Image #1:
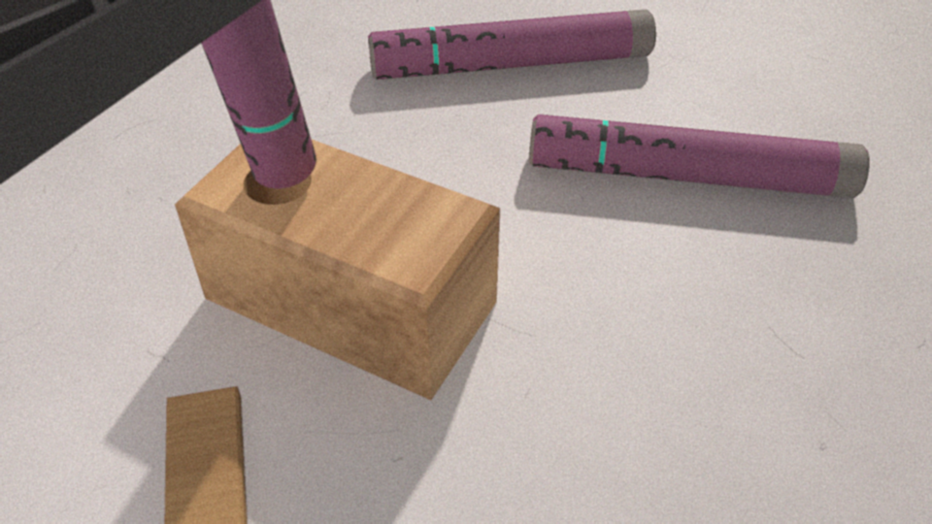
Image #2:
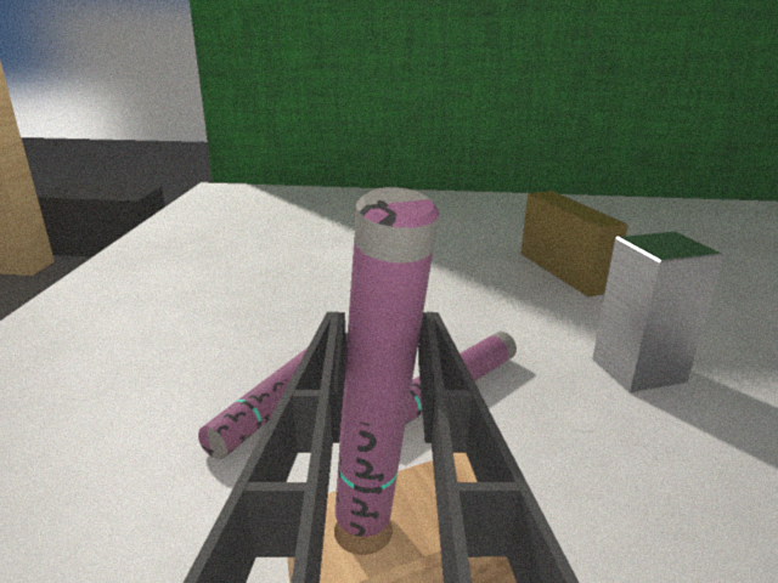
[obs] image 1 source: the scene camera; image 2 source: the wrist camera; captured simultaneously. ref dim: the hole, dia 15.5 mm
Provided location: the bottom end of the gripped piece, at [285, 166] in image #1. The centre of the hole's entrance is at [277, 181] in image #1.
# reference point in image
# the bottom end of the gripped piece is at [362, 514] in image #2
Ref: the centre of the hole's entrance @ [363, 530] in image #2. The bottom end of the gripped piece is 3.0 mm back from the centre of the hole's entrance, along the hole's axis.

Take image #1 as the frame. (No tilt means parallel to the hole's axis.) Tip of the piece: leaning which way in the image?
Right

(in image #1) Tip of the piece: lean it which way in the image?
Left

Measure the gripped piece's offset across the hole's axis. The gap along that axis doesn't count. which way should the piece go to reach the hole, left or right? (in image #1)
left

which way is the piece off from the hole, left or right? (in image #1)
right

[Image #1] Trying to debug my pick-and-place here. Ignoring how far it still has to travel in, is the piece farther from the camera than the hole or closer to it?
Farther

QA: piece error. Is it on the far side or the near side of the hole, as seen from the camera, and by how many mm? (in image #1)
Far side, 1.3 mm

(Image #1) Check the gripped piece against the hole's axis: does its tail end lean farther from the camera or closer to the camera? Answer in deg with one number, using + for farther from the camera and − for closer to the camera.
-8

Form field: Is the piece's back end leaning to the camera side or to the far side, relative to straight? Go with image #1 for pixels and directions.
The back end leans 8° to the camera side.

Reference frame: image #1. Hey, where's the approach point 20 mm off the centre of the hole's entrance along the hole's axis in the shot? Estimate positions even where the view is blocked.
[263, 111]

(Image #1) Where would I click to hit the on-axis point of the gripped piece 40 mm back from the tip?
[238, 30]

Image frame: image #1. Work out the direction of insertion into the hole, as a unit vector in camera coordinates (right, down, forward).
[0.00, 0.68, 0.73]

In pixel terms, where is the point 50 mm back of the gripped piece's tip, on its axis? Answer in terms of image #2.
[378, 374]

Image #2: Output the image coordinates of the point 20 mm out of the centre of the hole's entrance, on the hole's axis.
[362, 472]

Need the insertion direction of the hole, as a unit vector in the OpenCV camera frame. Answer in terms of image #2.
[-0.01, 0.90, 0.44]

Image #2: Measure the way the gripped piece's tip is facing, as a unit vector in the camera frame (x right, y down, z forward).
[-0.10, 0.83, 0.55]

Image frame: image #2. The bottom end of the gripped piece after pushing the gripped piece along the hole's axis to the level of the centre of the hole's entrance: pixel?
[362, 522]

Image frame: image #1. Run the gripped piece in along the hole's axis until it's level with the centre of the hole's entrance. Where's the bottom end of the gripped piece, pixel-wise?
[286, 175]

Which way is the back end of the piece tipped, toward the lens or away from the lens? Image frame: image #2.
Toward the lens

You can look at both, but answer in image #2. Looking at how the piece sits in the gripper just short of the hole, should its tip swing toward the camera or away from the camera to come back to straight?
Its tip should swing 8° toward the camera.
